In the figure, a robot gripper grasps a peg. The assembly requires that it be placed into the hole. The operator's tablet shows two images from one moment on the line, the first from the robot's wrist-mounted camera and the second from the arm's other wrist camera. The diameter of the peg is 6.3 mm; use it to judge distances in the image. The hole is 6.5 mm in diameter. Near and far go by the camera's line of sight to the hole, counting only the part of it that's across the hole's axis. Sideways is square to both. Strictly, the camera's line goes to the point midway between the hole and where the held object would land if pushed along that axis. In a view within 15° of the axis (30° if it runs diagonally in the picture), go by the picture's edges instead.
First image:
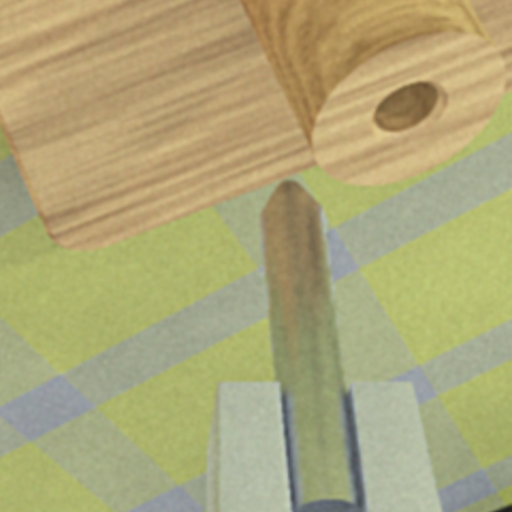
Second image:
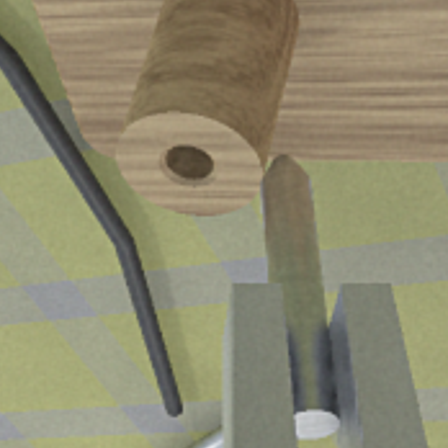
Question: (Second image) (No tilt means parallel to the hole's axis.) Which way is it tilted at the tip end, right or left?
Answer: left
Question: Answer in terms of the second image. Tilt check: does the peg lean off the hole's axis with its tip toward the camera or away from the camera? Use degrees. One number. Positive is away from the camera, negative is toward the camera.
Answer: 1
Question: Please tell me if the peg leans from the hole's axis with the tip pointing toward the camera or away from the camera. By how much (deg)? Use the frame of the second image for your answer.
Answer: Away, 1°
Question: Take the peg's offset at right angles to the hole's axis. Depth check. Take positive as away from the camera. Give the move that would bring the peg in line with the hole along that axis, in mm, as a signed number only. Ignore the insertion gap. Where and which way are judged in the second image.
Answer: +6.8
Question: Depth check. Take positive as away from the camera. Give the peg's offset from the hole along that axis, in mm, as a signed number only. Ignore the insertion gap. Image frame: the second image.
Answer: -6.8
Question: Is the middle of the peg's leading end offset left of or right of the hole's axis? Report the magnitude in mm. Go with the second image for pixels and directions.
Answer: Right, 11.3 mm
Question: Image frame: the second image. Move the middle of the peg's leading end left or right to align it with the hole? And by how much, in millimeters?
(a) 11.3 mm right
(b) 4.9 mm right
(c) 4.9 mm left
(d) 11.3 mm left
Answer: d
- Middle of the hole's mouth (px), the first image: x=408, y=112
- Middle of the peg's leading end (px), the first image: x=288, y=188
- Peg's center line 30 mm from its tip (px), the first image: x=316, y=445
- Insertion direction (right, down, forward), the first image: [-0.25, -0.82, 0.52]
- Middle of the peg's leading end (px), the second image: x=282, y=161
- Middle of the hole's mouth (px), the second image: x=188, y=166
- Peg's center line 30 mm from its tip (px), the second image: x=304, y=367
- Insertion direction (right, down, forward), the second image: [0.25, -0.82, 0.52]
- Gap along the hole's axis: 1.4 mm
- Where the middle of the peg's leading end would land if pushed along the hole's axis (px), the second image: x=284, y=152
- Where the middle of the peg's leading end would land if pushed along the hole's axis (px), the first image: x=283, y=178
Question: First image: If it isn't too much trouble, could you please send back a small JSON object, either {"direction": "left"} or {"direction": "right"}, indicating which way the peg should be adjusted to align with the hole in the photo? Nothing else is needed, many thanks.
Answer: {"direction": "right"}
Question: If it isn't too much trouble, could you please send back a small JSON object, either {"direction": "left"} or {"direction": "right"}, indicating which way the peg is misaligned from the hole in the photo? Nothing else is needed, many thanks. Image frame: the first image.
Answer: {"direction": "left"}
